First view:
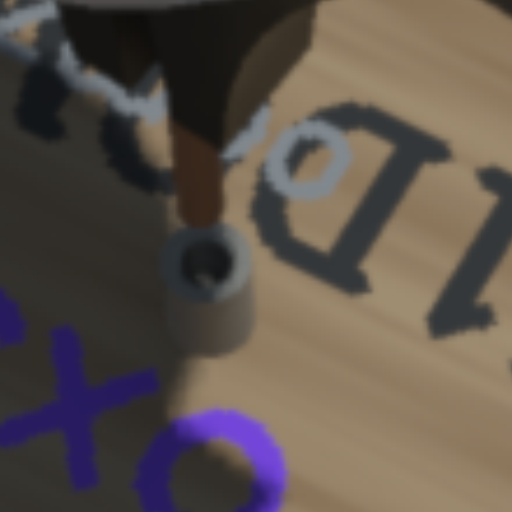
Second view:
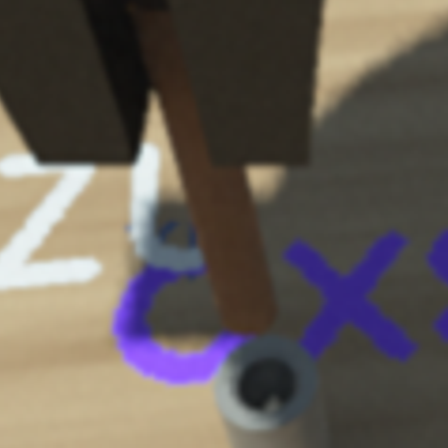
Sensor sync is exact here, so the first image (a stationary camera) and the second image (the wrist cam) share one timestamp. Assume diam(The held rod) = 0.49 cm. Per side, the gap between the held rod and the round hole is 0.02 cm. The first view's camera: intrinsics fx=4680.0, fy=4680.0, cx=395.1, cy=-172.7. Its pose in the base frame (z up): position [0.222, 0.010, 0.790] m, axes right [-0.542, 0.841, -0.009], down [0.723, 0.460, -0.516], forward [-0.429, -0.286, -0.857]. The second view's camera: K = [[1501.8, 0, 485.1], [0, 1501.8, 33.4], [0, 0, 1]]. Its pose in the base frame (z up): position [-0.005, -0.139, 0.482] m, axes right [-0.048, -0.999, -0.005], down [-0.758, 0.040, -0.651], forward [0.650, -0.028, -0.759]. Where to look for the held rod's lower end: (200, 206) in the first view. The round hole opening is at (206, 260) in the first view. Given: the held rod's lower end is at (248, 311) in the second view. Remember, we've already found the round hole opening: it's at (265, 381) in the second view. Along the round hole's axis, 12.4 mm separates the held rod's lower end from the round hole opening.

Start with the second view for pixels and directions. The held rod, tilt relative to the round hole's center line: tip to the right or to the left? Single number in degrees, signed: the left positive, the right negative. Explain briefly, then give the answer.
Tip at (248, 311)
20 mm back along its center line: (213, 173)
If it were straight, that would be at (214, 173)
The difference has a component of 1.6 px to the left
At about 13.84 px/mm, that's 1.6 / 13.84 = 0.1 mm
Its rear end leans asin(0.1 / 20) = 0° that way
Final answer: 0
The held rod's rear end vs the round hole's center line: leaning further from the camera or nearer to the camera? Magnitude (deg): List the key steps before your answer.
Tip at (248, 311)
20 mm back along its center line: (213, 173)
If it were straight, that would be at (214, 173)
The difference has a component of 0.5 px nearer to the camera
At about 10.9 px/mm, that's 0.5 / 10.9 = 0.0 mm
Its rear end leans asin(0.0 / 20) = 0° that way
Final answer: 0°
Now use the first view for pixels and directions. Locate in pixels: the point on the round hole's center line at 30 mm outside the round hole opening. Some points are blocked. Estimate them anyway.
(192, 124)
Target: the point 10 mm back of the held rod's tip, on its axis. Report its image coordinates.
(196, 160)
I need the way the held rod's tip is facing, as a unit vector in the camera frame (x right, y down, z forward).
[0.00, 0.52, 0.86]
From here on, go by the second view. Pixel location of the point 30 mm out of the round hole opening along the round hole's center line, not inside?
(219, 191)
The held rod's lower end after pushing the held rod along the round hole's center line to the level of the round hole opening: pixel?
(265, 381)
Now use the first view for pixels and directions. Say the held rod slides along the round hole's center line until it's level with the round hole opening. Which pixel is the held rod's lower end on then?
(206, 260)
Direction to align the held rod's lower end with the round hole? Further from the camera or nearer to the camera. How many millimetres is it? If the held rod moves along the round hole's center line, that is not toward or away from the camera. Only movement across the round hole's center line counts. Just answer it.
0.0 mm
